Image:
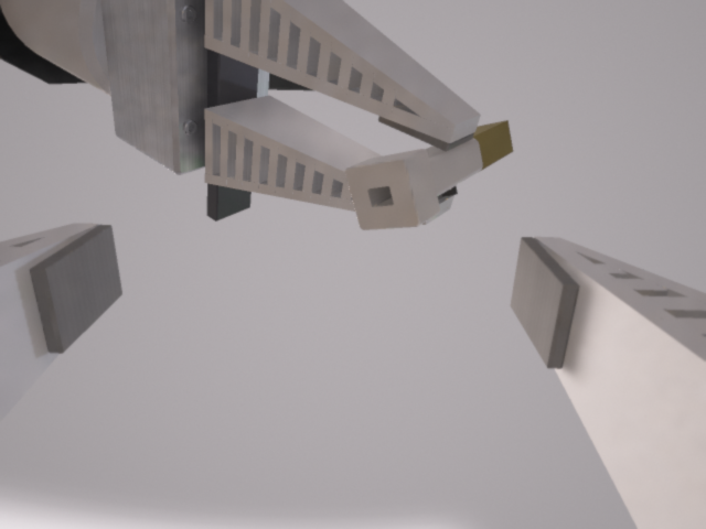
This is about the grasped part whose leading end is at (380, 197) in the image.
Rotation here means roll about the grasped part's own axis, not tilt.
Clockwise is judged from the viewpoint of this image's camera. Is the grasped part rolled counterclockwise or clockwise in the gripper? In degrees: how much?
counterclockwise, 31.1°

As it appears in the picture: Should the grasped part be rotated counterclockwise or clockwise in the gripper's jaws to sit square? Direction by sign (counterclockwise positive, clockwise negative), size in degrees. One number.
-31.1

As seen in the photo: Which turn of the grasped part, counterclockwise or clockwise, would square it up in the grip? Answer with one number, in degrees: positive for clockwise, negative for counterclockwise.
31.1
